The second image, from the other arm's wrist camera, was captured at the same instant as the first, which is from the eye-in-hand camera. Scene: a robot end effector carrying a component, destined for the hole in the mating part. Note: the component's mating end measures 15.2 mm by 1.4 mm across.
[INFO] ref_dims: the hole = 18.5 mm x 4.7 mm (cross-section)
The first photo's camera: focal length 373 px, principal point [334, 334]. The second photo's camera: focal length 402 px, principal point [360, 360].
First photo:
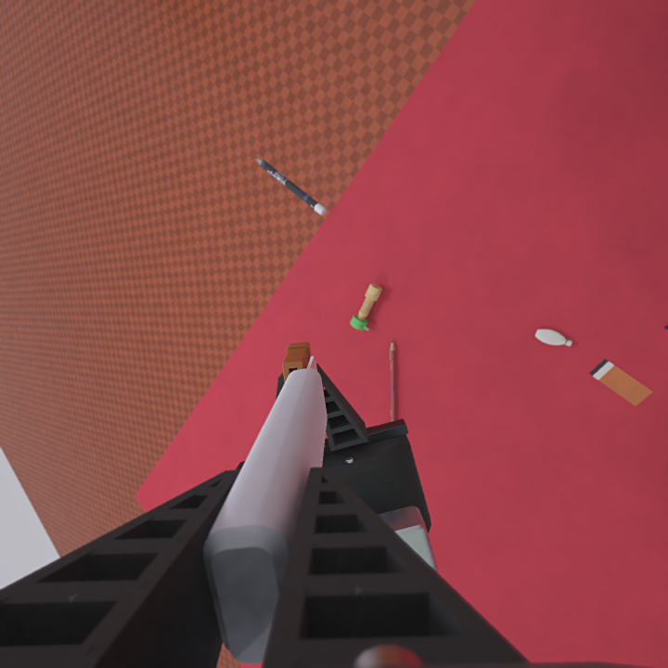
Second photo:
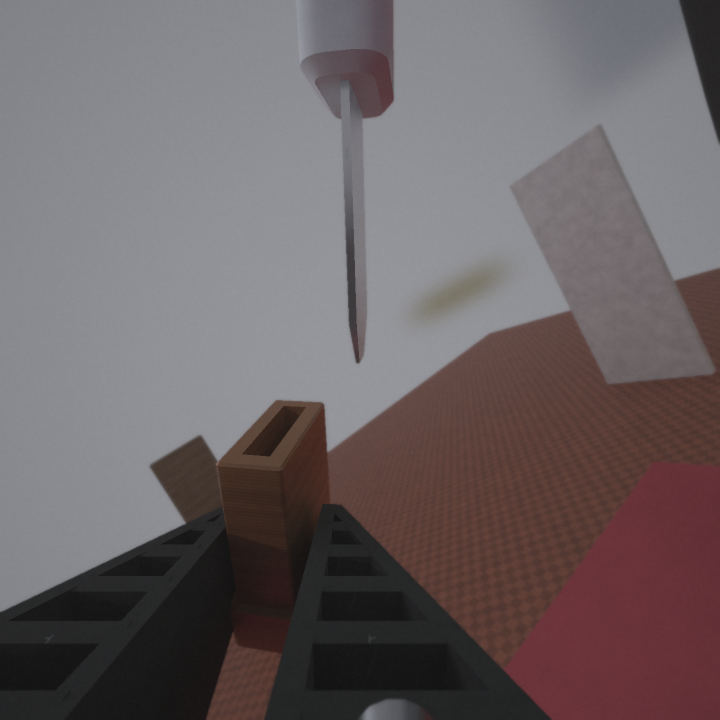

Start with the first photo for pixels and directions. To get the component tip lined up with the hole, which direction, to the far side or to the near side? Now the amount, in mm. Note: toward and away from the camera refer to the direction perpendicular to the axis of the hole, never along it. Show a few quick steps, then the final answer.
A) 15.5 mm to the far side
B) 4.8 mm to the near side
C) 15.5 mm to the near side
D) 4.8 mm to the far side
The first photo: tip at [316, 367], hole at [295, 384]
The second photo: tip at [360, 358], hole at [277, 428]
Let g be the gap along the axis, d the offset away from the first photo's camera, and s the offset to the right in the first photo
s ≈ 8.4 mm
In the first photo it looks -11.3 mm out along the axis: 0.37 g + 0.93 d - 0.05 s = -11.3
In the second photo it looks 11.0 mm out along the axis: 0.89 g - 0.33 d - 0.31 s = 11.0
Solving: g = 9.5 mm, d = -15.5 mm
Final answer: A
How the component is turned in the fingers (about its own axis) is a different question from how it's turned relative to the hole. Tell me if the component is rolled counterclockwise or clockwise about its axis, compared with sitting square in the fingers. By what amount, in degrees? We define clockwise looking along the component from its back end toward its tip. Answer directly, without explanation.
Counterclockwise, 6°
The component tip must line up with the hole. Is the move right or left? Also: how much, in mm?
Left, 8.4 mm
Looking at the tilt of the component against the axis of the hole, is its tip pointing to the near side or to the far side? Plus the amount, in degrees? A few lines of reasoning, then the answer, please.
If it were straight, the component would be seen about 19° from end-on
It's seen about 16° from end-on
Its back end leans 19 - 16 = 3° to the near side, so its tip points to the far side
Final answer: Far side, 3°
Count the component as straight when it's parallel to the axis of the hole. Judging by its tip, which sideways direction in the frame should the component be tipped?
Left
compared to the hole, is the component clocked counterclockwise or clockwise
counterclockwise
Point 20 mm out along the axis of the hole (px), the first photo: [290, 399]
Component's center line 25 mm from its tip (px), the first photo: [311, 382]
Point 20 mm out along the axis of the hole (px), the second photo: [266, 317]
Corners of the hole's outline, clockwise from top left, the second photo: [283, 405], [306, 407], [269, 456], [241, 454]
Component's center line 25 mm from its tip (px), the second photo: [356, 222]
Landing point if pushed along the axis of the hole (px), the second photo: [361, 404]
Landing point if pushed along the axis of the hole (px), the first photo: [317, 361]
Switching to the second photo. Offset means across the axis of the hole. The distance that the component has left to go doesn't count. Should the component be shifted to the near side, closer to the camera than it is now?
Yes
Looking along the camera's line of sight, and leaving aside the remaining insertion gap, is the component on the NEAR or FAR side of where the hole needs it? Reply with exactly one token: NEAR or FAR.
FAR
